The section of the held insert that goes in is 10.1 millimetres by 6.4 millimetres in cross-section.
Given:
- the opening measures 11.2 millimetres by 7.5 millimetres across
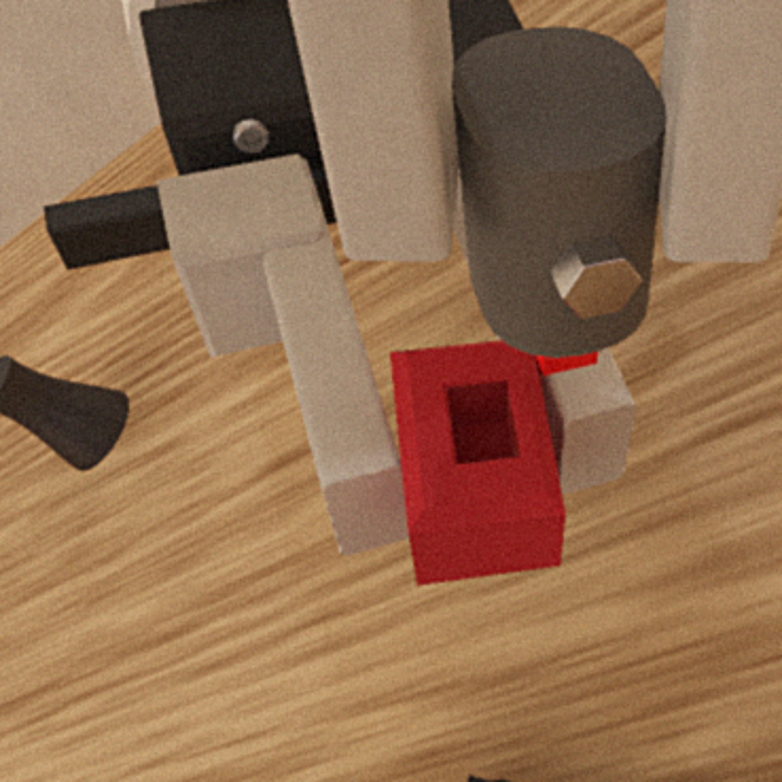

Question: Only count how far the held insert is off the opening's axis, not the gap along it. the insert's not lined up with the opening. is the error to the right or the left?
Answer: to the right
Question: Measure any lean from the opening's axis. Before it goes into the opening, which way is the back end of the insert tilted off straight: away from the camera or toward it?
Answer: The back end is tilted 5° away from the camera.
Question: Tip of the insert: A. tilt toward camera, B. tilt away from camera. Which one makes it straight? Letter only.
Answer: B
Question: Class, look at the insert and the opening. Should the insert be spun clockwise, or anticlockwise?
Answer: clockwise
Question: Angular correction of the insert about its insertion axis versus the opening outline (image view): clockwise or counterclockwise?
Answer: clockwise
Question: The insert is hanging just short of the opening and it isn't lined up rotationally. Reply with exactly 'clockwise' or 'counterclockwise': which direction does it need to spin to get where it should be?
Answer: clockwise
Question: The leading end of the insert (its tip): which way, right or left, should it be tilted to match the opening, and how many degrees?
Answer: Left, 3°
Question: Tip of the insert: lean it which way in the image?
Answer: Left
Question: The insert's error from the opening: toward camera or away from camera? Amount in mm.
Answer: Away from camera, 5.5 mm.
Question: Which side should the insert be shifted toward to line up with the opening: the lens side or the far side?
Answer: the lens side
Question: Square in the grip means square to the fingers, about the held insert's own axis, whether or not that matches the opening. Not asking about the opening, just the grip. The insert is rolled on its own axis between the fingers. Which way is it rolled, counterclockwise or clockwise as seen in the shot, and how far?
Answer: Counterclockwise, 17°
